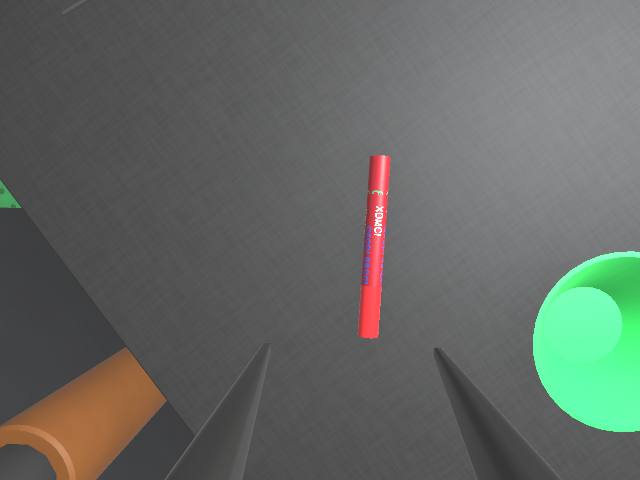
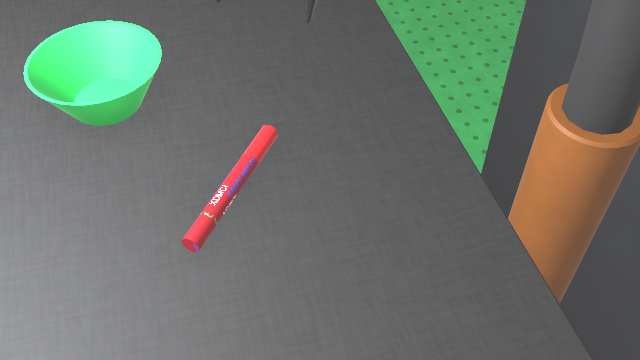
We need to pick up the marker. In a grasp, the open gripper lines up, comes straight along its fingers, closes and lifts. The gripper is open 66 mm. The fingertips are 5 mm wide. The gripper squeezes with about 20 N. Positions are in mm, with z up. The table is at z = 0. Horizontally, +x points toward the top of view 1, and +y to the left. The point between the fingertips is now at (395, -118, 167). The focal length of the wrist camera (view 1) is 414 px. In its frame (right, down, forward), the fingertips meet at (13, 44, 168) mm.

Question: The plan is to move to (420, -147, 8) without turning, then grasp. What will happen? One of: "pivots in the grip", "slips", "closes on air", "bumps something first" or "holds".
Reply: holds

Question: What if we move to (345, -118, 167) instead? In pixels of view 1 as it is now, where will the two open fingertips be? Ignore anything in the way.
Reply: (271, 467) and (432, 472)

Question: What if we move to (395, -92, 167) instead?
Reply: (205, 346) and (368, 351)

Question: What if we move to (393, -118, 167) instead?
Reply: (270, 352) and (433, 357)

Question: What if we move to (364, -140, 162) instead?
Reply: (324, 416) and (482, 421)

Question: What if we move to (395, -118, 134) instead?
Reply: (279, 326) and (416, 330)

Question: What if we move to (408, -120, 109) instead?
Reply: (288, 290) and (410, 293)

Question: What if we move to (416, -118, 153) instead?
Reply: (274, 289) and (426, 293)

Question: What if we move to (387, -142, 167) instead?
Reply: (328, 367) and (492, 372)
